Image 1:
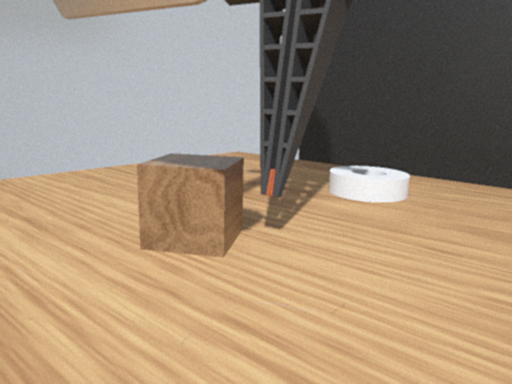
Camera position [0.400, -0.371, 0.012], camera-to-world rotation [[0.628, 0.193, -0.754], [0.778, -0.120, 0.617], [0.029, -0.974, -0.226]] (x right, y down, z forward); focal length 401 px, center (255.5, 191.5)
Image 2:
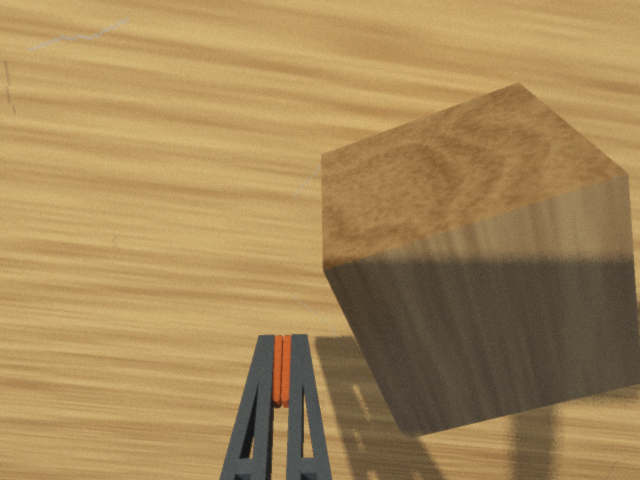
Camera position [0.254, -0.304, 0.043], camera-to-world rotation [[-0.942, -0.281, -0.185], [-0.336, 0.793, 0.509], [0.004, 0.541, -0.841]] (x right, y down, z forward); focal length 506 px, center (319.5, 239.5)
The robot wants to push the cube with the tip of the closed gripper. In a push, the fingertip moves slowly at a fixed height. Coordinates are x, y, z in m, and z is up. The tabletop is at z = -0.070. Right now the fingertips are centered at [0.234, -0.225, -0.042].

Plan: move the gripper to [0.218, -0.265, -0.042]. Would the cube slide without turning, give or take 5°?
No
